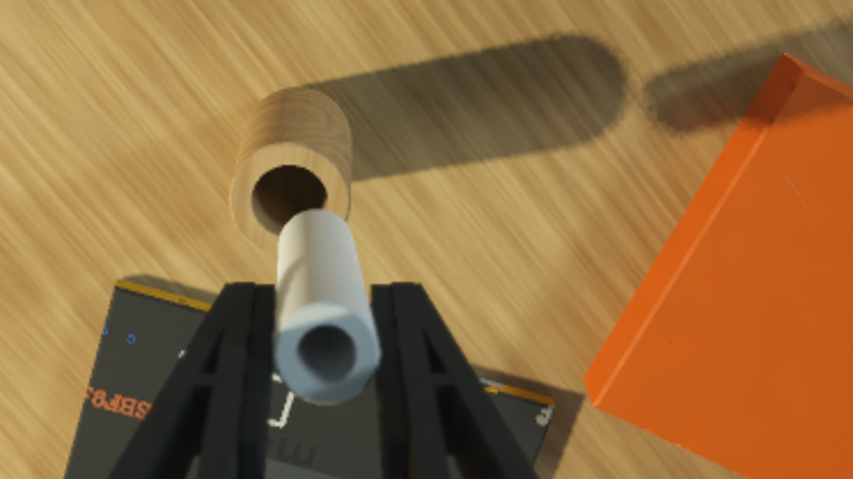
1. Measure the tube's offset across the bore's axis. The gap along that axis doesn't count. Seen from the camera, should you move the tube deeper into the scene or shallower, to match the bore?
Shallower
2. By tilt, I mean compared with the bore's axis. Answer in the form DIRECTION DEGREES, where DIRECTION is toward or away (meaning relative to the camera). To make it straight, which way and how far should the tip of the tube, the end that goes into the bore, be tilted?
toward 11
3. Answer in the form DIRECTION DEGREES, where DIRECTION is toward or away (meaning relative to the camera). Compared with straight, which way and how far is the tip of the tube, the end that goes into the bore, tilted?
away 11
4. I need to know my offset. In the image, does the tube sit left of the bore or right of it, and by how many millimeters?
Right of it, 4.5 mm
